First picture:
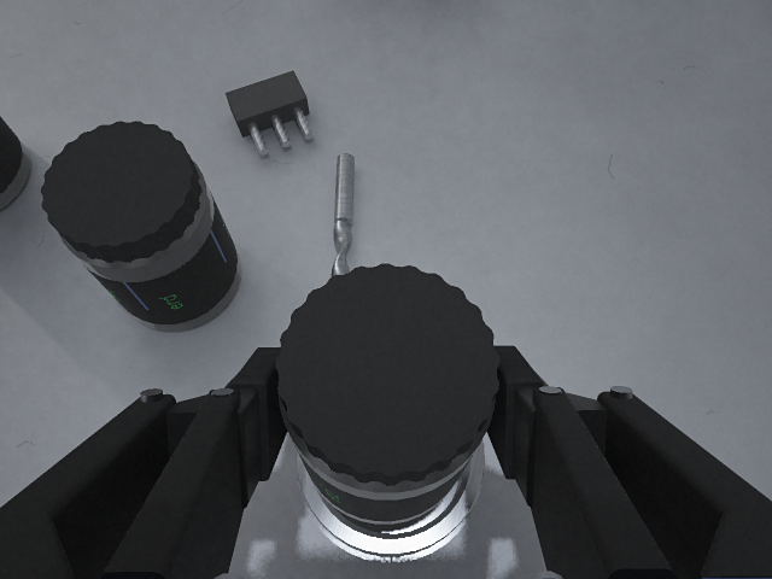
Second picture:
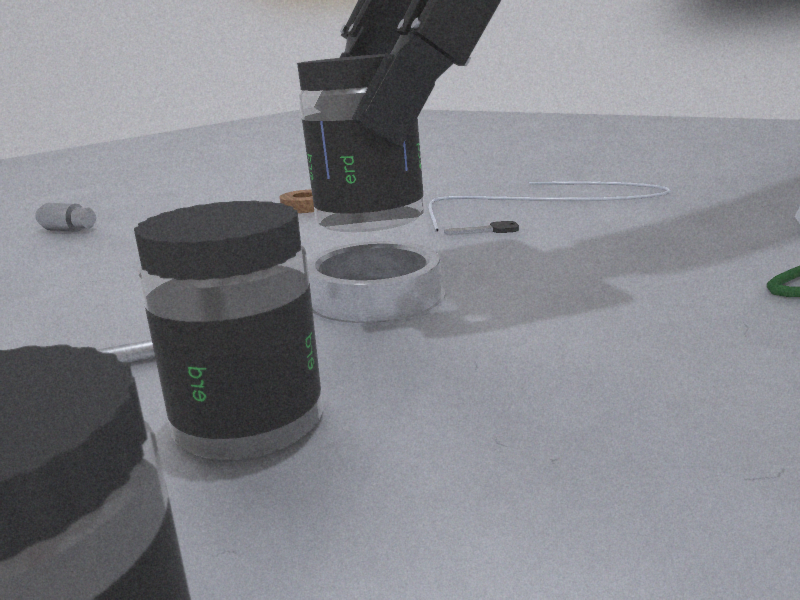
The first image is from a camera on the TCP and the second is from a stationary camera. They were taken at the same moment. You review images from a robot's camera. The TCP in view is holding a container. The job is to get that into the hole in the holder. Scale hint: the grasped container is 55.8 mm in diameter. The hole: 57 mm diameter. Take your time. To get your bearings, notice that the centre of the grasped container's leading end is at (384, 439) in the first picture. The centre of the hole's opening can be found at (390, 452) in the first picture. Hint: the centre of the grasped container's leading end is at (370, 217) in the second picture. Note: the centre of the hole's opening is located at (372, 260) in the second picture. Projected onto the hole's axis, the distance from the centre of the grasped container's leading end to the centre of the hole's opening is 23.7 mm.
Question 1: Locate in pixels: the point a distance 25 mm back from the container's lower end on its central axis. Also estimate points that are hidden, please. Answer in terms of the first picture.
(385, 420)
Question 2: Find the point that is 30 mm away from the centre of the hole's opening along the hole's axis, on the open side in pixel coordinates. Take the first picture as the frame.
(390, 436)
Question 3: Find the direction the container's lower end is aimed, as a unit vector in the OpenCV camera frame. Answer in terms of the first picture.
[-0.01, 0.45, 0.89]
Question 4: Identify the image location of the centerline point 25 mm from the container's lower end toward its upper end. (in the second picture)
(365, 169)
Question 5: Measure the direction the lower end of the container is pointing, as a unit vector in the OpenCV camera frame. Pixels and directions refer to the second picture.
[0.08, 0.93, 0.37]
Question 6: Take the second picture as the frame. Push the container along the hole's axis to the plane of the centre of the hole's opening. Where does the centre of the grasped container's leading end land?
(373, 261)
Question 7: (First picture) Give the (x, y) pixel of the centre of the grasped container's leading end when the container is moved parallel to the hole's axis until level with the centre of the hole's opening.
(384, 452)
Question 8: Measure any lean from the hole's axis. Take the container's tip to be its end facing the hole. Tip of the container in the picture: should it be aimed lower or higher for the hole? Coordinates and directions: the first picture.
higher
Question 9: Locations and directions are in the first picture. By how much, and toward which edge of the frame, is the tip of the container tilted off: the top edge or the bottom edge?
2.0° toward the bottom edge
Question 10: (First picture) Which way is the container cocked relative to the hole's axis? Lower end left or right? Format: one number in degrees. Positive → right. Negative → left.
-1.0
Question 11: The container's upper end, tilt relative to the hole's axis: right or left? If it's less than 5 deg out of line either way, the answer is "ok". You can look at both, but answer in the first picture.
ok
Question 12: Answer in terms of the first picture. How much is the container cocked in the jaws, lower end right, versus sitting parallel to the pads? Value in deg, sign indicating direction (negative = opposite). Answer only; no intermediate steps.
-1.0
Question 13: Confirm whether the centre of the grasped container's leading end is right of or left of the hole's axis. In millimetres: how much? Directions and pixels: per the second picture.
Right, 0.5 mm
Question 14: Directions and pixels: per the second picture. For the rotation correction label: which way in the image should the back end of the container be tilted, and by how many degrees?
Right, 2.2°
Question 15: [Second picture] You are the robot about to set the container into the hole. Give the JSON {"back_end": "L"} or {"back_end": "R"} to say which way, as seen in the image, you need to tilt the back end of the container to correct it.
{"back_end": "R"}
